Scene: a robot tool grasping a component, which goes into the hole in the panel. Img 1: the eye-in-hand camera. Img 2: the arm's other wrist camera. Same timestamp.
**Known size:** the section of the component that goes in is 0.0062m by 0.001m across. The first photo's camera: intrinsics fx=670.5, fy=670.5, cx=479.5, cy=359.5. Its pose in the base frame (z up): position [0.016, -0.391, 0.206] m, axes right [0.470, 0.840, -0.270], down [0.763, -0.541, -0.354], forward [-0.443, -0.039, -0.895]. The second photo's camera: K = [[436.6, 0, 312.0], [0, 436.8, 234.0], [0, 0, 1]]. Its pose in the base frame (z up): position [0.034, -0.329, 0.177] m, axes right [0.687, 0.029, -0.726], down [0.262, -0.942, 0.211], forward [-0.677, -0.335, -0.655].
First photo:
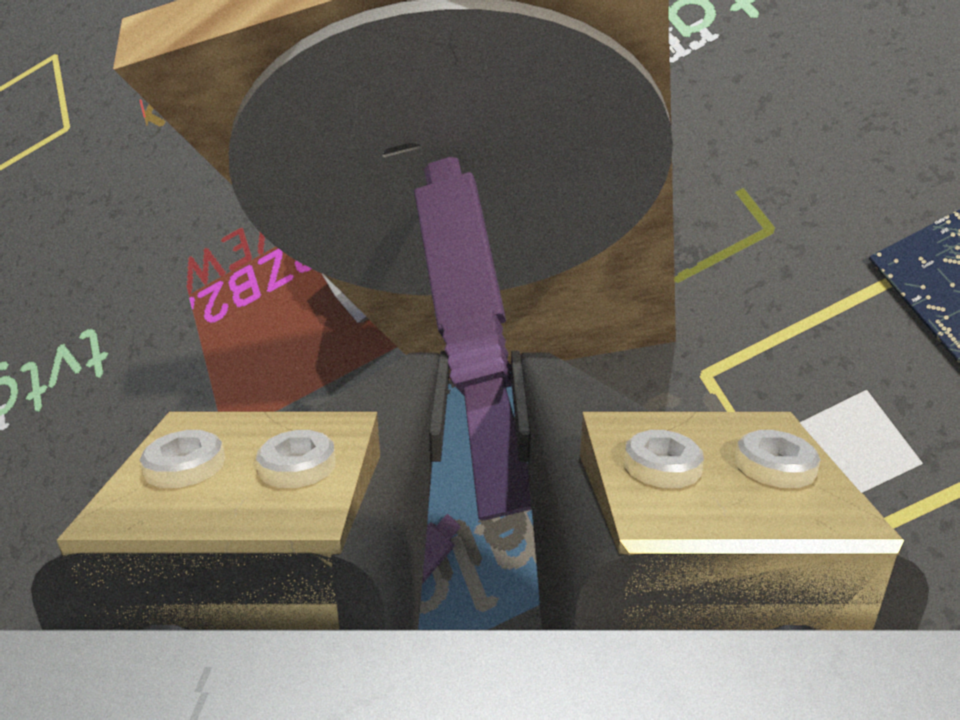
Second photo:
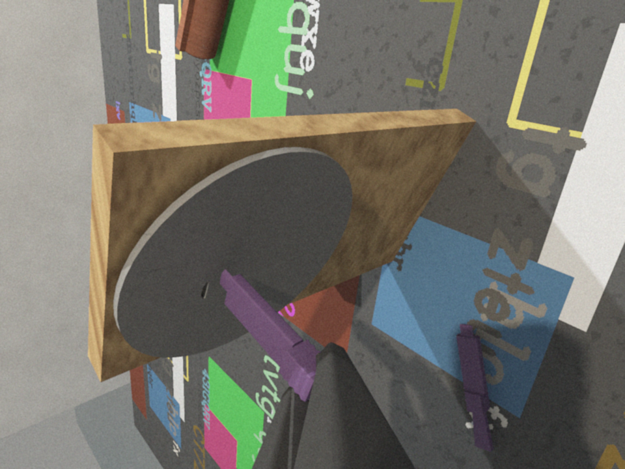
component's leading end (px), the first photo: (440, 161)
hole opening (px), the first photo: (400, 149)
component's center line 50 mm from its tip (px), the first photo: (494, 438)
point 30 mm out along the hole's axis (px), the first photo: (405, 306)
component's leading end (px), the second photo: (222, 277)
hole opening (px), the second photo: (204, 290)
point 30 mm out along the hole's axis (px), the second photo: (262, 372)
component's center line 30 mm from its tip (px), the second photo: (288, 350)
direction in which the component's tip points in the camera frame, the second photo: [-0.65, -0.55, 0.52]
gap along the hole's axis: 1.7 mm
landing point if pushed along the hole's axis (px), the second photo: (218, 273)
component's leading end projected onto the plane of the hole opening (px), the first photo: (439, 153)
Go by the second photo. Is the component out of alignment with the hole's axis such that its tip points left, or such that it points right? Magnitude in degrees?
left, 4°
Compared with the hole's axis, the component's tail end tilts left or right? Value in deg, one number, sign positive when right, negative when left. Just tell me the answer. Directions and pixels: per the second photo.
+4
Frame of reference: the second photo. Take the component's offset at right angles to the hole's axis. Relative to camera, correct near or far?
Far
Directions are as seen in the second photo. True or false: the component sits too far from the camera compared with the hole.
False
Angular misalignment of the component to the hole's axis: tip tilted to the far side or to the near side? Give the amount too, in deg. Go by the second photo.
far side, 5°
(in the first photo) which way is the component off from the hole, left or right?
right
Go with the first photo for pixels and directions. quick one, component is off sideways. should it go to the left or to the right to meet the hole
to the left
